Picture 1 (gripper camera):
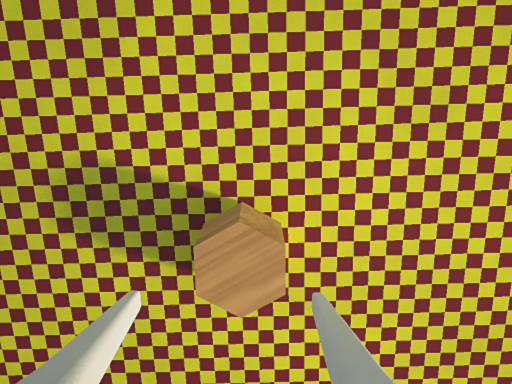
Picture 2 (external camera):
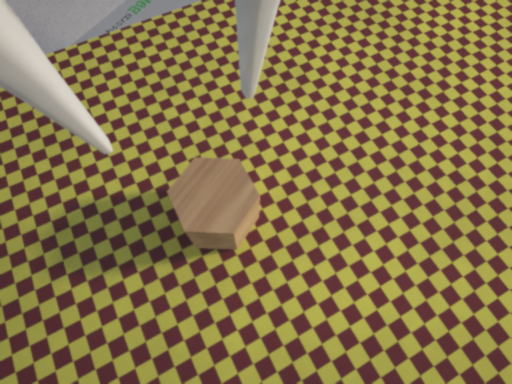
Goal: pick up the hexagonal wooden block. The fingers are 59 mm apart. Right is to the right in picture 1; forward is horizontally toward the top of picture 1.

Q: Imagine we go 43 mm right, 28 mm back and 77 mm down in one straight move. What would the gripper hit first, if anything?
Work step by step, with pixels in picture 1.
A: Path of the gripper's tip: (226, 299) to (313, 273)
Height above the table: 88 mm to 10 mm
After 63 mm, a finger hits the hexagonal wooden block at (234, 274).
Answer: The hexagonal wooden block
